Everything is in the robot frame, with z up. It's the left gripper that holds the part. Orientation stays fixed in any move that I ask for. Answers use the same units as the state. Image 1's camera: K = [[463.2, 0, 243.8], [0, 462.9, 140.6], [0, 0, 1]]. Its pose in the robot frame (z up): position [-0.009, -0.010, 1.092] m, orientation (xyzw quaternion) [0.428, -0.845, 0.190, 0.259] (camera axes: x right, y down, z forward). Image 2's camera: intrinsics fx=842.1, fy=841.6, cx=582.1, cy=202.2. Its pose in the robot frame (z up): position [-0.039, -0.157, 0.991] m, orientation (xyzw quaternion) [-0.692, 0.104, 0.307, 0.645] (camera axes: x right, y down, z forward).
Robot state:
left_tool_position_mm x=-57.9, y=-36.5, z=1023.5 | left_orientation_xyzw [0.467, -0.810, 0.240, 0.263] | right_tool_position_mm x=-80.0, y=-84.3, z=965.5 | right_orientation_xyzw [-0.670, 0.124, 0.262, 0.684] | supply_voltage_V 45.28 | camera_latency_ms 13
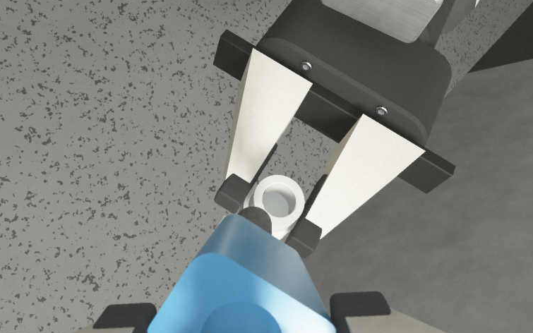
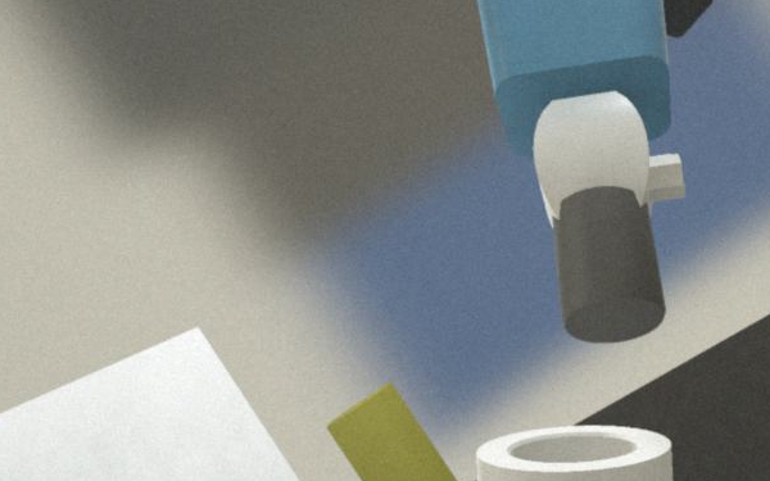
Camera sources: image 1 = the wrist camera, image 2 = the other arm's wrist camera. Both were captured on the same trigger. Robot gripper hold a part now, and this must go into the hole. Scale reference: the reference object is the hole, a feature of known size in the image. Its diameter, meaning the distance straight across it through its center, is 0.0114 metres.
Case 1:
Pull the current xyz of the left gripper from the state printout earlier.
x=-57.9, y=-36.5, z=1023.5

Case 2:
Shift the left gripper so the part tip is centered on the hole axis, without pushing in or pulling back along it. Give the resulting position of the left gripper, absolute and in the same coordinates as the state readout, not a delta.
x=-57.1, y=-51.0, z=1026.3

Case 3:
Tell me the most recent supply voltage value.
45.28 V
